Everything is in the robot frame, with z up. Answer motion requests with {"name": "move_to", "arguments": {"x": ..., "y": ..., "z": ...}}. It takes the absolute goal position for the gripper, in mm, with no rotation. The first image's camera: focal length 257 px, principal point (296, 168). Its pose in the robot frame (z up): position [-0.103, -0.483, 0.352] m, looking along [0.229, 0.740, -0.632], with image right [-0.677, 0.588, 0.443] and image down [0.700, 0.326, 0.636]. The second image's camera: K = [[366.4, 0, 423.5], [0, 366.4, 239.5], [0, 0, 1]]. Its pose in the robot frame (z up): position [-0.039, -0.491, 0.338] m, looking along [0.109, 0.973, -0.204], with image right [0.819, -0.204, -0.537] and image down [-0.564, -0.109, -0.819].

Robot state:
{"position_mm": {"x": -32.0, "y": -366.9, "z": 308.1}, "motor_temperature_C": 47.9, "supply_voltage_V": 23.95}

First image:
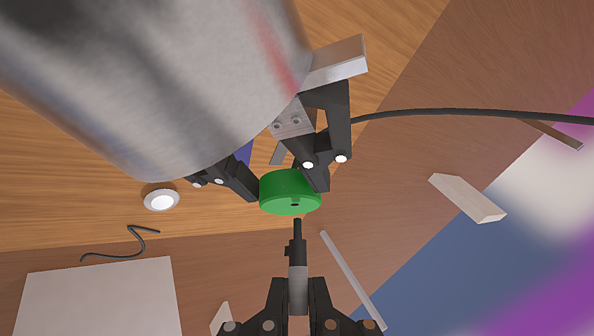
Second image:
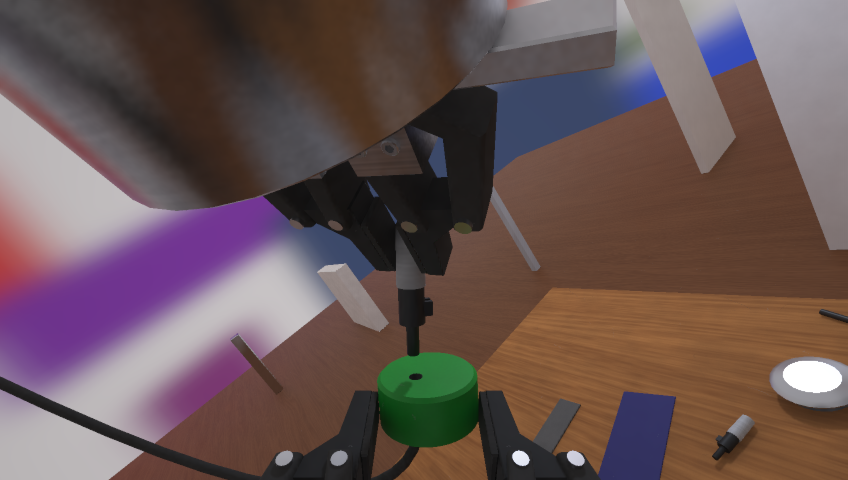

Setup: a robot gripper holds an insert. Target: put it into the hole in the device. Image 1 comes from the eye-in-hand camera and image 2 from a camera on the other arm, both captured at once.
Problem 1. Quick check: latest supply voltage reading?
23.95 V
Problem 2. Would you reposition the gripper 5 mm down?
{"name": "move_to", "arguments": {"x": -32.0, "y": -366.9, "z": 303.1}}
